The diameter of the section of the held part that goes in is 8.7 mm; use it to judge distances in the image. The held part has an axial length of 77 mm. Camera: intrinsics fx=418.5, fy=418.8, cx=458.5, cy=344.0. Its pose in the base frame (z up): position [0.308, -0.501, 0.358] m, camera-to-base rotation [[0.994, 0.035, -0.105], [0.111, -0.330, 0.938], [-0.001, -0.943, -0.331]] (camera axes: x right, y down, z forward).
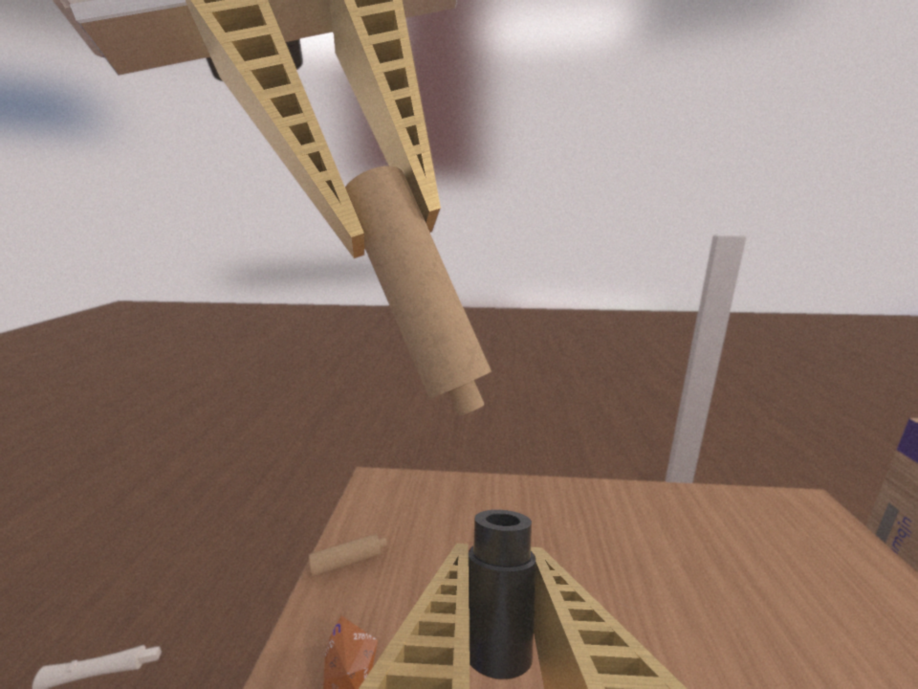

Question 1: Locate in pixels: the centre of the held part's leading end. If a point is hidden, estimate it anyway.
[471, 410]

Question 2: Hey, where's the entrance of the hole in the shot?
[503, 519]

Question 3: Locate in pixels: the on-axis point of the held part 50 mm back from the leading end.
[407, 263]

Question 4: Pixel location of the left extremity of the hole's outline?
[486, 518]

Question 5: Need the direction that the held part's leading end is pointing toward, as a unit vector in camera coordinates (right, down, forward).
[0.40, 0.91, -0.06]

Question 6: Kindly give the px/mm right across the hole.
3.4

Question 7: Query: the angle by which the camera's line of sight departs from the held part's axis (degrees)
84.5 deg

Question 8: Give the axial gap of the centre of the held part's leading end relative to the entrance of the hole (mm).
31 mm

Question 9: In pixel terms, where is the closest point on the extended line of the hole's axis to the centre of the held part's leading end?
[506, 412]

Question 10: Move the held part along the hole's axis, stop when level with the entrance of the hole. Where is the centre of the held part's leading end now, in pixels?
[467, 513]

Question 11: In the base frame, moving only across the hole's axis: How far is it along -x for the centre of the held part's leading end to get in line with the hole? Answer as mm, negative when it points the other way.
-11

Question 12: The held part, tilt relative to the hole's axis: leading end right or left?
Right

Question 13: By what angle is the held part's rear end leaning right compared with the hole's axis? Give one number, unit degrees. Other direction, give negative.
-26.0

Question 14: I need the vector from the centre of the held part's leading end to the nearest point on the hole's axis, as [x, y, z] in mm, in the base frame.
[10.8, -2.4, 1.0]

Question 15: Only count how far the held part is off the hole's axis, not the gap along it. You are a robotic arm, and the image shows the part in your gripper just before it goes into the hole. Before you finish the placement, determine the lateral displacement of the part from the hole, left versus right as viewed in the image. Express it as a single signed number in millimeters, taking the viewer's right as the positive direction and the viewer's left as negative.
-11 mm

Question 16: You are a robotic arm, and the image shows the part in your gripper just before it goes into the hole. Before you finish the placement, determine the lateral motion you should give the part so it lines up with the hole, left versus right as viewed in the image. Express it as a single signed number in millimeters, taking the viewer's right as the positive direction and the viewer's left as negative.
+11 mm

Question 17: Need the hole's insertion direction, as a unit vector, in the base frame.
[0.00, -0.38, -0.93]

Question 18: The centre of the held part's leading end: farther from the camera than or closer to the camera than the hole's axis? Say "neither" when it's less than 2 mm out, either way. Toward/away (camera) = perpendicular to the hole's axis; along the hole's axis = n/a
Farther

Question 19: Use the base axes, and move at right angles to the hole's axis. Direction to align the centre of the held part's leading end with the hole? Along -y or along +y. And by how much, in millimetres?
-y, 2 mm
